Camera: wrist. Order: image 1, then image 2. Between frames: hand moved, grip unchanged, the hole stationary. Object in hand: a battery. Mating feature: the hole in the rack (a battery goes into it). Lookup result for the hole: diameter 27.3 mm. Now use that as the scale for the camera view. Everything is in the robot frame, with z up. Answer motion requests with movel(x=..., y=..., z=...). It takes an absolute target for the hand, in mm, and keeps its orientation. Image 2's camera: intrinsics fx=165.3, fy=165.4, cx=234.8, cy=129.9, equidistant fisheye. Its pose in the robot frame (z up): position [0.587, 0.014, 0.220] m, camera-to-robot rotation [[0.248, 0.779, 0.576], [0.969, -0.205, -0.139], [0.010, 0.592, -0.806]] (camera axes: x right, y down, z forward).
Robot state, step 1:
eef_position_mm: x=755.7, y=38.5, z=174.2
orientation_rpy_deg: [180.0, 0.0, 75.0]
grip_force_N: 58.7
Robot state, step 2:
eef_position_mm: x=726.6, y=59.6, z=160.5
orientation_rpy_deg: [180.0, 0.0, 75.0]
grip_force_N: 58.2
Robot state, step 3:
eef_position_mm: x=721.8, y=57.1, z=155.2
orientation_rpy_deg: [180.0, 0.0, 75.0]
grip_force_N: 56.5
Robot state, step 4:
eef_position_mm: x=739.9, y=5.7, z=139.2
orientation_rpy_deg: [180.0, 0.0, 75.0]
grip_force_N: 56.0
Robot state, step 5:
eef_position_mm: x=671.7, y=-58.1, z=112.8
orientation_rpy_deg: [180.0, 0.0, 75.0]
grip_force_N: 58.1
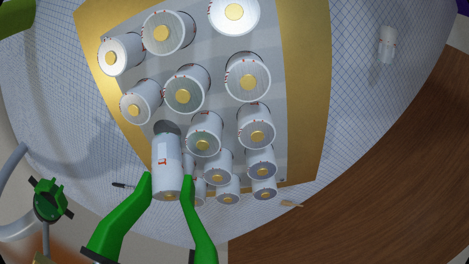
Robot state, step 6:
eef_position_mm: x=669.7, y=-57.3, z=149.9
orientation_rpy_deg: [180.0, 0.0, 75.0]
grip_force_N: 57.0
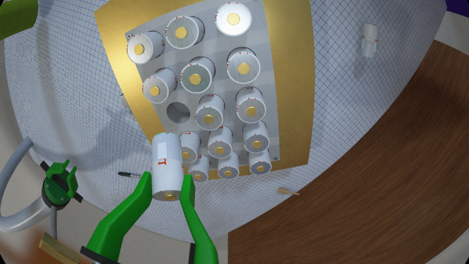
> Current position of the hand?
x=669.7, y=-57.3, z=149.9
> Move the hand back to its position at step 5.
movel(x=671.7, y=-58.1, z=112.8)
